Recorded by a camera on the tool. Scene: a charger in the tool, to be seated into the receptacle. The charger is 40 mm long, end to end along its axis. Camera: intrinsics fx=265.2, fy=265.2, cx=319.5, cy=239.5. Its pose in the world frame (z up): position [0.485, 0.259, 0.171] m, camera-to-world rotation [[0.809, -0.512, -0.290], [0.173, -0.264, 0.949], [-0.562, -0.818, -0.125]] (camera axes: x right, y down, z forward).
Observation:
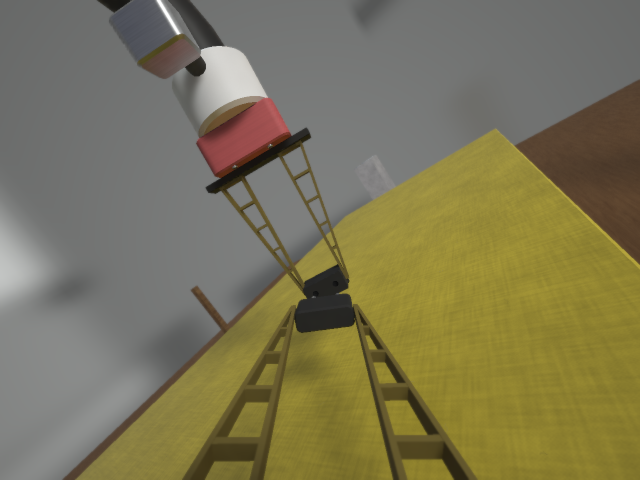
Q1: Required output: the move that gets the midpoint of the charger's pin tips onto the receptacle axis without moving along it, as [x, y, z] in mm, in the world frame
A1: [0.2, 0.2, 2.1]

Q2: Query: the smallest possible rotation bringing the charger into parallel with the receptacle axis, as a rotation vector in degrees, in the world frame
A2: [-3, 0, 1]

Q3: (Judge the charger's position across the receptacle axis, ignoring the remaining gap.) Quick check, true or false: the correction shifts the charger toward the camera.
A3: True

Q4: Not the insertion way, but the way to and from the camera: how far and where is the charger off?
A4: 1.7 mm too far from the camera

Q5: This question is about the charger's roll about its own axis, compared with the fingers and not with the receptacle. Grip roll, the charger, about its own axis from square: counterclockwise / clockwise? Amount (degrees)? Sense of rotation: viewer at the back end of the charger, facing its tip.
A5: 8 degrees counterclockwise

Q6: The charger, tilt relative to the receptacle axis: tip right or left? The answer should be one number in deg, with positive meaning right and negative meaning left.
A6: -1

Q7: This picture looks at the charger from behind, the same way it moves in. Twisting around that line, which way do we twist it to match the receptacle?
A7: Counterclockwise.

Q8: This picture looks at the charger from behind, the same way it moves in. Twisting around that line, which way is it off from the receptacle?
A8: Clockwise.
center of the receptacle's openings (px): [325, 288]
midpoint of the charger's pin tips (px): [325, 296]
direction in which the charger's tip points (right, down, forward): [0.05, -0.15, 0.99]
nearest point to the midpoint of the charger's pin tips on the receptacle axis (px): [324, 294]
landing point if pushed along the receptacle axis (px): [326, 291]
